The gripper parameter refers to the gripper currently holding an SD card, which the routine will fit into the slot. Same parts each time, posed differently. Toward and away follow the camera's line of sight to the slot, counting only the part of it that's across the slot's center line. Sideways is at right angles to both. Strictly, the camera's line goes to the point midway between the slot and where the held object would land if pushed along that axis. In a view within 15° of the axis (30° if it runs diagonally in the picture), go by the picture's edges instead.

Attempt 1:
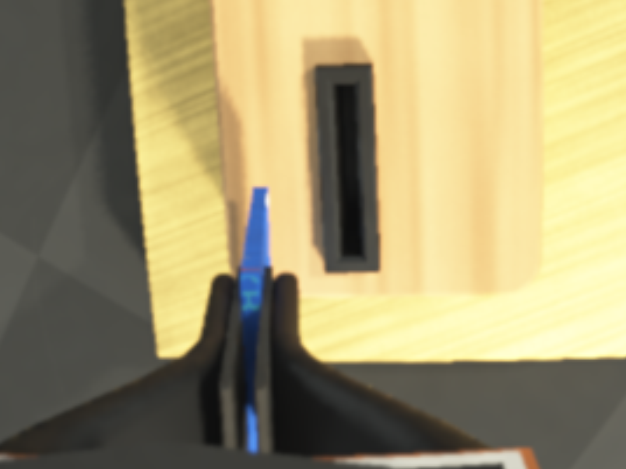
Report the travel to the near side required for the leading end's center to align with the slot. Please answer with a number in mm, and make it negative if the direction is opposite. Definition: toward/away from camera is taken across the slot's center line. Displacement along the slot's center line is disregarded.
17.0

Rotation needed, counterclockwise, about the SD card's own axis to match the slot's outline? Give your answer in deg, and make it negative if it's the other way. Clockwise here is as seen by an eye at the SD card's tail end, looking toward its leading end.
2

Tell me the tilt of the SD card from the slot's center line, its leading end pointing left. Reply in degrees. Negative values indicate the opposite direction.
8

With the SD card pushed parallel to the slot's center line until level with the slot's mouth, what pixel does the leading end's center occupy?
(266, 261)

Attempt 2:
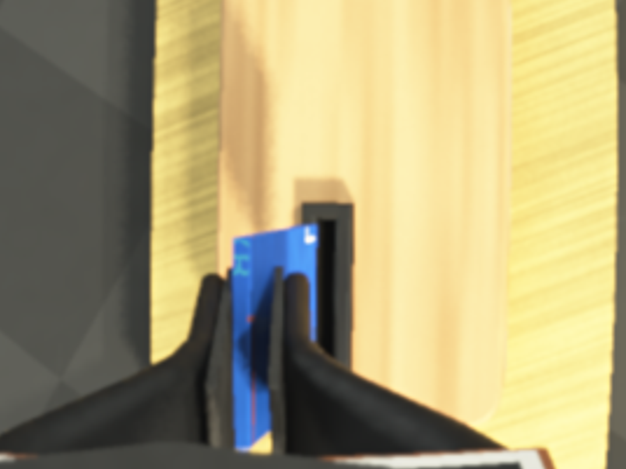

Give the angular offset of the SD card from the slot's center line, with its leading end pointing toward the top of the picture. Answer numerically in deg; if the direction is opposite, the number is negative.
0

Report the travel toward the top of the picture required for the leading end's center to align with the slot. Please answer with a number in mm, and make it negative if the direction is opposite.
-0.1

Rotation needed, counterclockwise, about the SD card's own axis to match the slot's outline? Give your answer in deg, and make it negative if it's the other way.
0

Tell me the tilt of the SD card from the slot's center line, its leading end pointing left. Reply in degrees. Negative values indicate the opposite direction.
0

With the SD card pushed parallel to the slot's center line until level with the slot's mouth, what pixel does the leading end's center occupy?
(325, 298)
